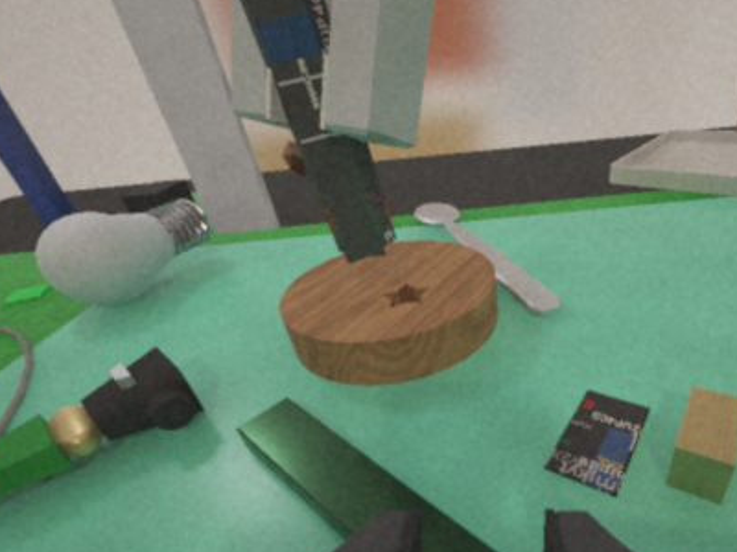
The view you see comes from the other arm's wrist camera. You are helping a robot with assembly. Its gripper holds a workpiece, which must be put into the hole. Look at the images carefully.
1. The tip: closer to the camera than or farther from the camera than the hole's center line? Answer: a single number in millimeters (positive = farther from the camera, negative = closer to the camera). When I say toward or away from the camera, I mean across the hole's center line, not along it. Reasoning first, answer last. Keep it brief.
Tip at [368, 250], hole at [406, 295]
Gap along the axis ≈ 24.0 mm
Pushed straight in, it lands at [384, 315]
Its miss has a component of 15.4 px closer to the camera
Scale that way ≈ 1.33 px/mm
Offset = 15.4 / 1.33 = 11.6 mm
Final answer: -11.6
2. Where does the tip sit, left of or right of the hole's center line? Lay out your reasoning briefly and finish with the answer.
Tip at [368, 250], hole at [406, 295]
Gap along the axis ≈ 24.0 mm
Pushed straight in, it lands at [384, 315]
Its miss has a component of 25.9 px left
Scale that way ≈ 2.83 px/mm
Offset = 25.9 / 2.83 = 9.2 mm
Final answer: left
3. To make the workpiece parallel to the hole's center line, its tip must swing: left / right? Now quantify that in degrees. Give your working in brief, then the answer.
Tip at [368, 250]
50 mm back along its center line: [304, 66]
If it were straight, that would be at [322, 63]
The difference has a component of 18.7 px left
At about 4.16 px/mm, that's 18.7 / 4.16 = 4.5 mm
Its back end leans asin(4.5 / 50) = 5° that way, so its tip points right
Final answer: left, 5 degrees
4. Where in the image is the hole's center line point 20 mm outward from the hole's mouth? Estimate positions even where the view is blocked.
[395, 244]
